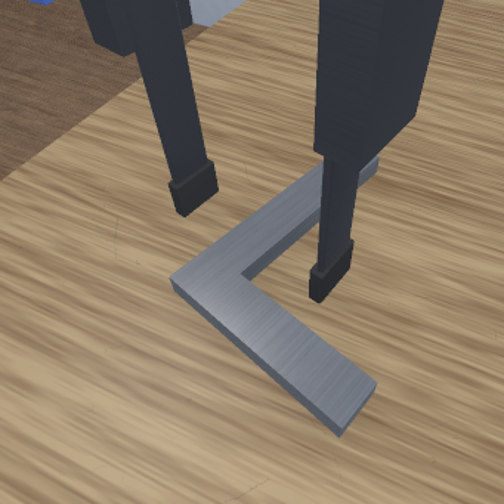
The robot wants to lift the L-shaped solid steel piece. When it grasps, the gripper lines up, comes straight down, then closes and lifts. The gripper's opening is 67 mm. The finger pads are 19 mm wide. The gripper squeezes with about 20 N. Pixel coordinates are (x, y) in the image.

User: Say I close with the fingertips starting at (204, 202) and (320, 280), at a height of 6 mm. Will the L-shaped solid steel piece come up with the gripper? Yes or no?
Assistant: Yes
